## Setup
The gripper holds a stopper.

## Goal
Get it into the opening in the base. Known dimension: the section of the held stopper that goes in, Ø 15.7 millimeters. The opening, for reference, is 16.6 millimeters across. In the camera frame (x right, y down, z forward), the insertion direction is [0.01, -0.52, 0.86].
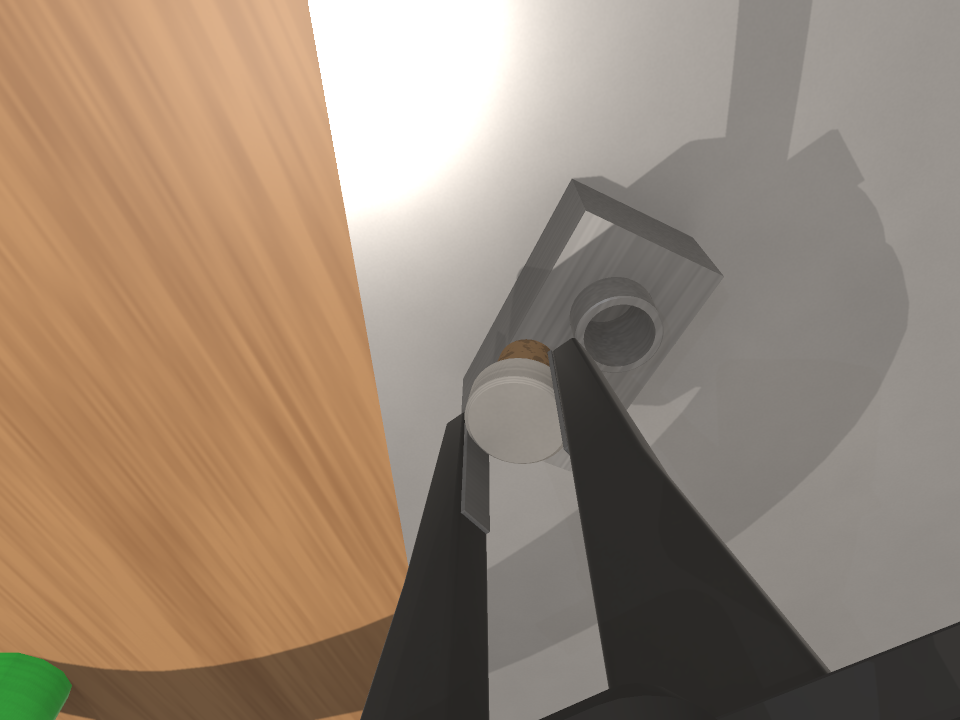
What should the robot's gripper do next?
Swing the stopper's back end 8.0° to the right and 3.2° further from the camera, pivoting on its tip. Move the stopper 22.2 mm to the right. Then guide it straight in.
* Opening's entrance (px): (619, 336)
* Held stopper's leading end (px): (527, 364)
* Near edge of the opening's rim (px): (613, 305)
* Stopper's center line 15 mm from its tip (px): (521, 400)
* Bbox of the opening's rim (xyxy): [584, 304, 655, 366]
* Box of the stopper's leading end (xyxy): [498, 339, 556, 389]
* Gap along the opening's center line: 2.8 mm
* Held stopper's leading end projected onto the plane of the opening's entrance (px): (526, 358)
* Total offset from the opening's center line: 22.2 mm
